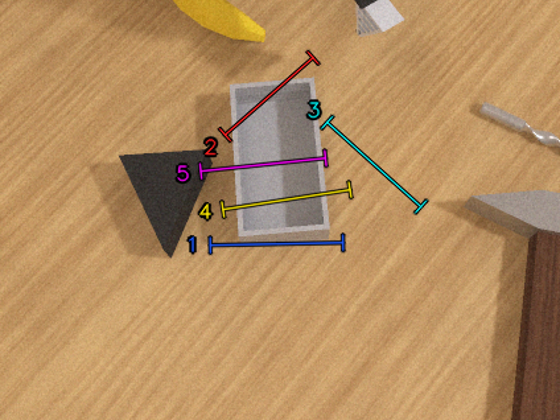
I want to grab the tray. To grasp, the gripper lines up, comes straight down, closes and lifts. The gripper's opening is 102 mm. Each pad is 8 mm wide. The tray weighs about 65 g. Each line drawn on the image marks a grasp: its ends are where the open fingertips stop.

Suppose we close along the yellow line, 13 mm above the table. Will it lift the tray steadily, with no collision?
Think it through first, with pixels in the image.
Open fingertips: (223, 209) and (349, 189)
Way in: clear.
The fingers overlap it by 21 mm from their tips.
Width at the pads: 68 mm
Once gripped, the pads press on it head-on.
Weight: about 65 g
Center of mass: (278, 163), 31 mm horizontally from the middle of where it's gripped
The pads can hold that.
Answer: Yes
